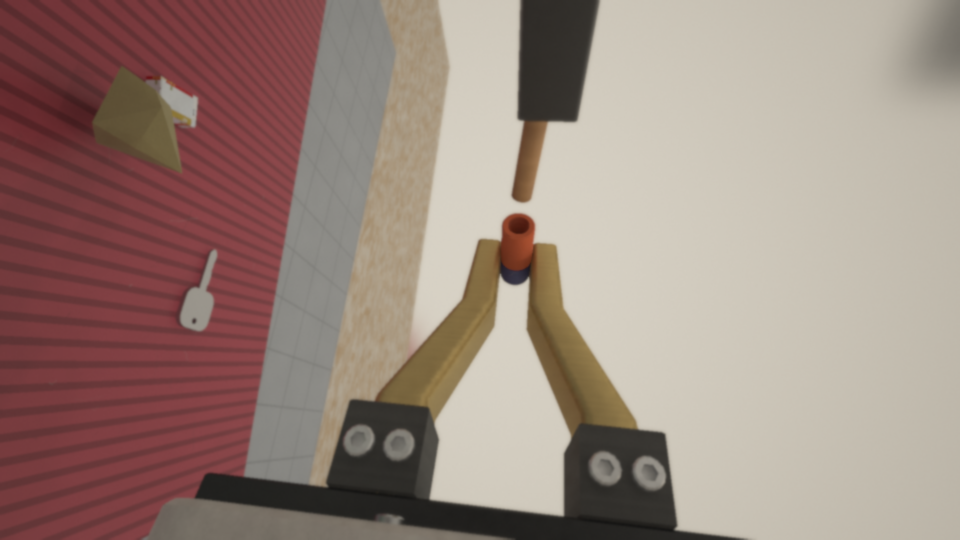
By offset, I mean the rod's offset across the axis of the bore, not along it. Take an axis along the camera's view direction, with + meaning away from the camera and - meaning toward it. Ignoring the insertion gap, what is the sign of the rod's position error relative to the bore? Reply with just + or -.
+

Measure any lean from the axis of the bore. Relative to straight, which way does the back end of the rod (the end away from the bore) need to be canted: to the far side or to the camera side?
Camera side

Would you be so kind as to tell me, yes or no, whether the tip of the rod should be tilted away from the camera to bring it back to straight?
Yes

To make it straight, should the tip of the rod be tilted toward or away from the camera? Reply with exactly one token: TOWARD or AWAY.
AWAY

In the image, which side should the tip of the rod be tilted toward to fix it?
Right

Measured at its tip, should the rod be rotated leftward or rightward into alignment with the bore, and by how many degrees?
Rightward, 4.9°
